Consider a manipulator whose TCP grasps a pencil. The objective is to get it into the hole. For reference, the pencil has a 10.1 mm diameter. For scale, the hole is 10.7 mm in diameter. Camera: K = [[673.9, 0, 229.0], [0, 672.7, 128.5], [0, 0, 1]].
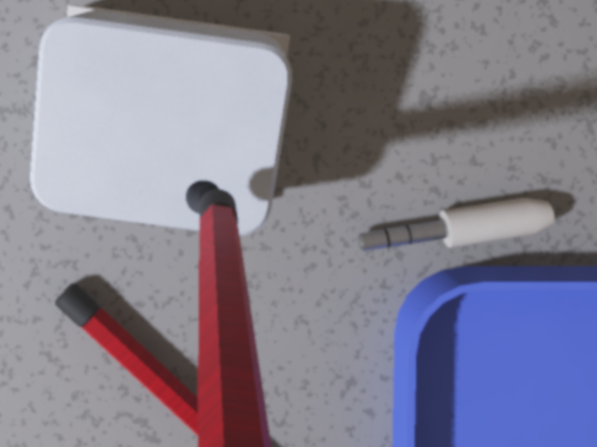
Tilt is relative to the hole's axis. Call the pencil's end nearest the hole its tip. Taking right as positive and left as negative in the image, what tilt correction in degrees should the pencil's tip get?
3°
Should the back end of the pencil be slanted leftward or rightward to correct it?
It should be slanted leftward.
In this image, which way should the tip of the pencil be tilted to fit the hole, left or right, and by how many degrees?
Right, 3 degrees
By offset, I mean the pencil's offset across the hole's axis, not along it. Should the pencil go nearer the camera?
No
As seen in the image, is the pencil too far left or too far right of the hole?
Too far right
